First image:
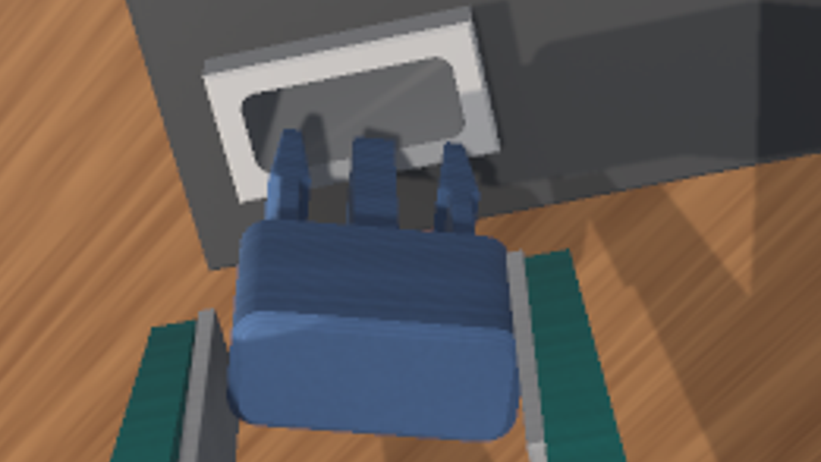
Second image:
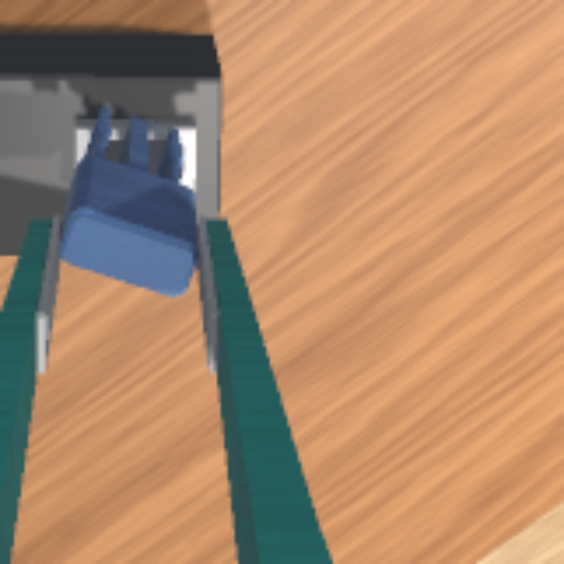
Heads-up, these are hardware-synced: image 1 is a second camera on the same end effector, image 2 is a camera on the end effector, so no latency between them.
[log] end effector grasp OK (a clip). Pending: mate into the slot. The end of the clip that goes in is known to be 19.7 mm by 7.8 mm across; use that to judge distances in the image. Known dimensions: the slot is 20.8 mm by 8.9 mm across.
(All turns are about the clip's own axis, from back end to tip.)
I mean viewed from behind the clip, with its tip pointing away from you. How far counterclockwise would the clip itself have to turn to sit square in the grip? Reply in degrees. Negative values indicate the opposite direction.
18

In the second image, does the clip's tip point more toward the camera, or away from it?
Away

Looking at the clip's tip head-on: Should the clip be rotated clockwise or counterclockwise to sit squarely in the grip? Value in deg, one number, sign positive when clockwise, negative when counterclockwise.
18
